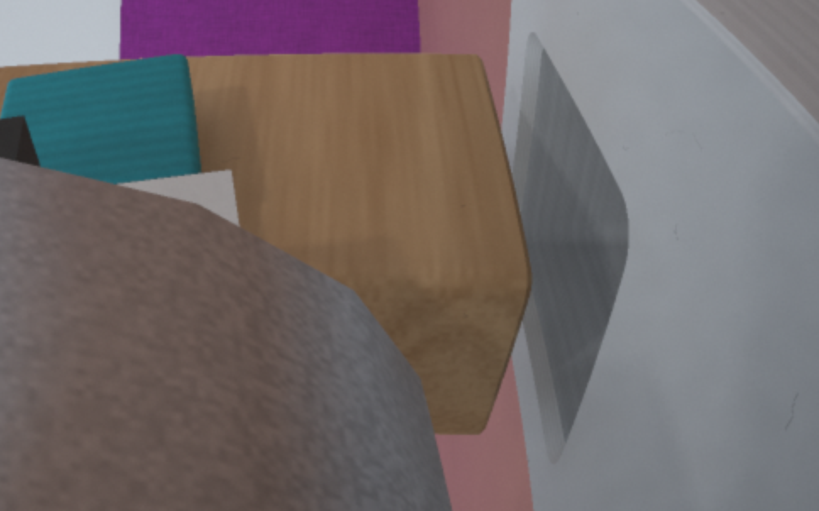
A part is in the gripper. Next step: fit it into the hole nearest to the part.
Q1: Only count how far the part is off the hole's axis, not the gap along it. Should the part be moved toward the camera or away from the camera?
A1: toward the camera
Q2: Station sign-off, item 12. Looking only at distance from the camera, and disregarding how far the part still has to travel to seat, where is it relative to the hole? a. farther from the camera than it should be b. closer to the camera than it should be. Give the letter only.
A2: a
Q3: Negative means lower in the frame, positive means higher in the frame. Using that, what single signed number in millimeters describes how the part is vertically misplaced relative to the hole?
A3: -1.0 mm
